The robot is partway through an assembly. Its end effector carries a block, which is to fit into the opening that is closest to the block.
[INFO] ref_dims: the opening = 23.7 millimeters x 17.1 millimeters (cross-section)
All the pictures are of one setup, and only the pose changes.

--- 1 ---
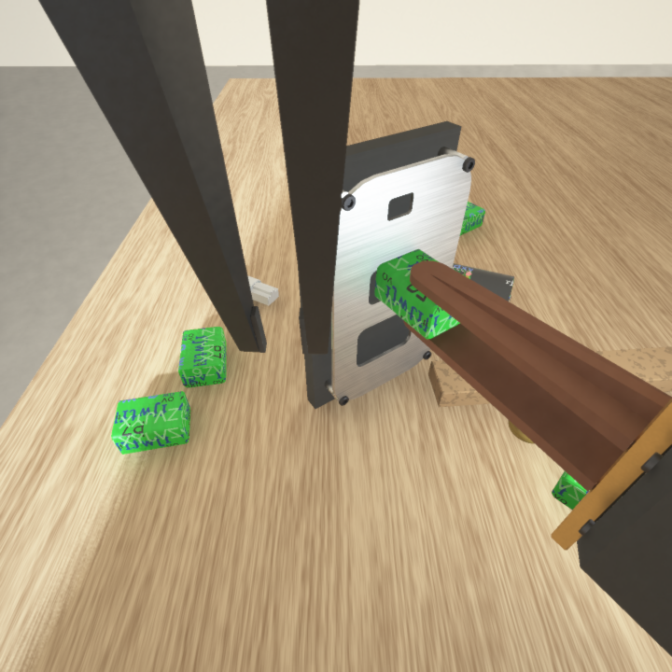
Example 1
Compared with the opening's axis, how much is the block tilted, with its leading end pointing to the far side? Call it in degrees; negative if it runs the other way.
0

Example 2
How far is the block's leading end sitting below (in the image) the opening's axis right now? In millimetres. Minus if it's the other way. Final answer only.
-4

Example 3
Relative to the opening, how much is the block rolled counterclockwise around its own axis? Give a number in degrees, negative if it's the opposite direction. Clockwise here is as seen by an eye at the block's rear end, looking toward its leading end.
0
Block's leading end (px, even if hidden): (396,272)
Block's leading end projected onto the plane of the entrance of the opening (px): (395,271)
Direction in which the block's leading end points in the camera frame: [-0.56, -0.57, 0.60]

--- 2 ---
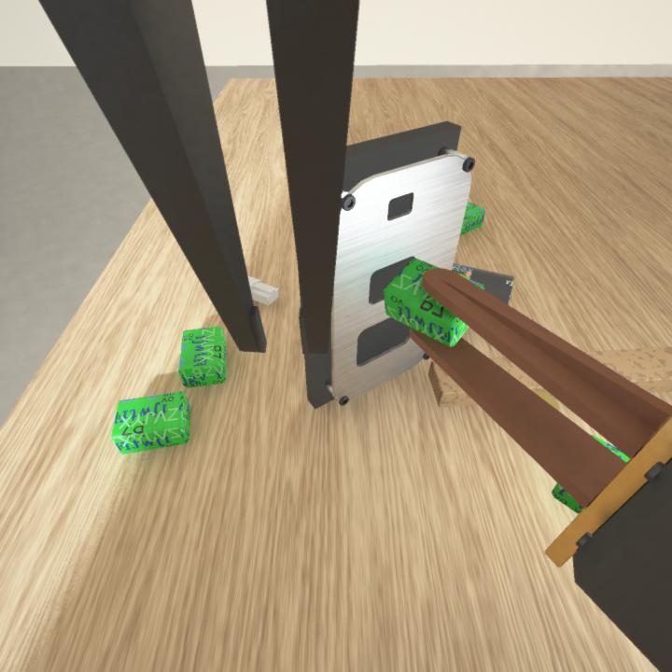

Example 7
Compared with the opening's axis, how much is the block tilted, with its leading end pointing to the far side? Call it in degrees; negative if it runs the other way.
-8

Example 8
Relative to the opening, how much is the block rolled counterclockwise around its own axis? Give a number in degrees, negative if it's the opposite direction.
+13
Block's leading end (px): (400,286)
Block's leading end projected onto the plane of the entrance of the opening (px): (395,282)
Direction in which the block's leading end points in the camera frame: [-0.74, -0.43, 0.51]

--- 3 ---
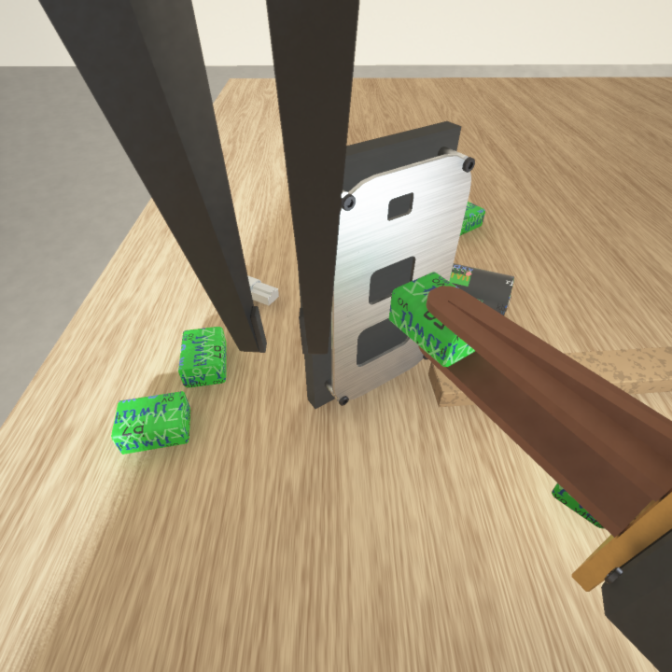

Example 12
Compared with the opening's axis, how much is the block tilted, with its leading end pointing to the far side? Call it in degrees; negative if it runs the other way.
0

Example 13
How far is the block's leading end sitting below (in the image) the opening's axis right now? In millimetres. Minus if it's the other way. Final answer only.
0

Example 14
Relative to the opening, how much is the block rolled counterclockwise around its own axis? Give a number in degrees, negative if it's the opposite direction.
0
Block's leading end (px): (411,295)
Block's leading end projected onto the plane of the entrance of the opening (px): (392,280)
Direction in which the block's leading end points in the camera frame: [-0.56, -0.57, 0.60]

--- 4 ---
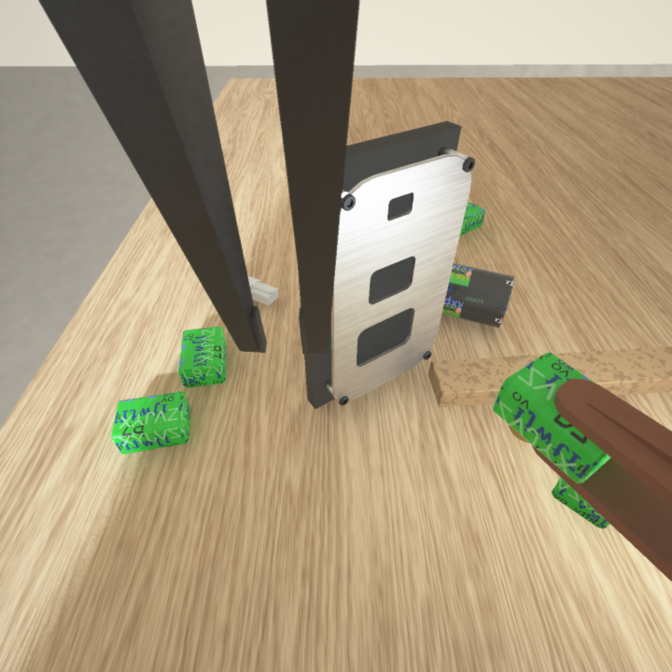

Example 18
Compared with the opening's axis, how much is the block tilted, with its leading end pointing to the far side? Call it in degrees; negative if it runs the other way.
0

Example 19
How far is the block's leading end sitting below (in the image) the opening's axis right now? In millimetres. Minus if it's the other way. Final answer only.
0

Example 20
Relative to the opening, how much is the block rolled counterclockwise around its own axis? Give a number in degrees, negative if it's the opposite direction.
0
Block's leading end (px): (520,380)
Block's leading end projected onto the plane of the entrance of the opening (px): (391,281)
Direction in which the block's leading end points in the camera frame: [-0.56, -0.57, 0.60]

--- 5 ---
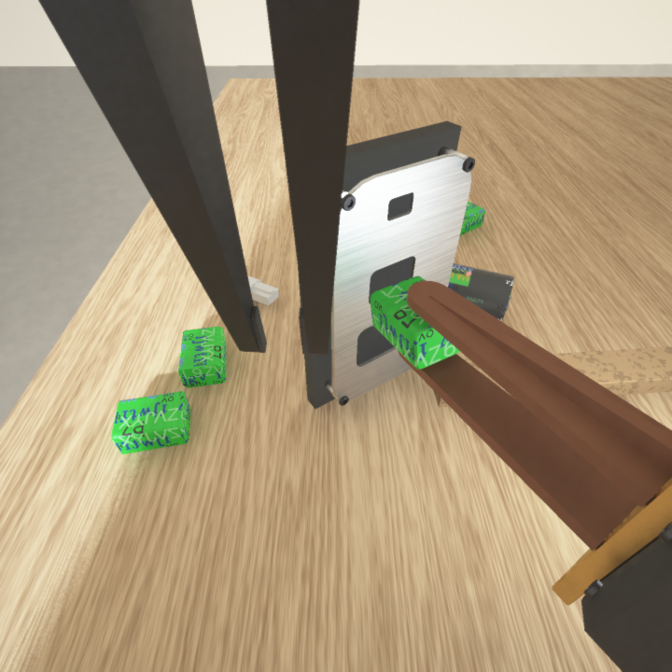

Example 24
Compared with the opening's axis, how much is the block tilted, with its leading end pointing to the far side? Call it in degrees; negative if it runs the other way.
+14

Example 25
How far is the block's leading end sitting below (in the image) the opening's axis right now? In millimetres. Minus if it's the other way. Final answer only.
+5

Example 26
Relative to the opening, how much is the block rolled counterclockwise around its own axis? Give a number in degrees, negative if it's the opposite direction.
+4
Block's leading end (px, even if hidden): (396,301)
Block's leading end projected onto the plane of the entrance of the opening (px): (378,286)
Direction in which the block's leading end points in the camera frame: [-0.41, -0.49, 0.77]
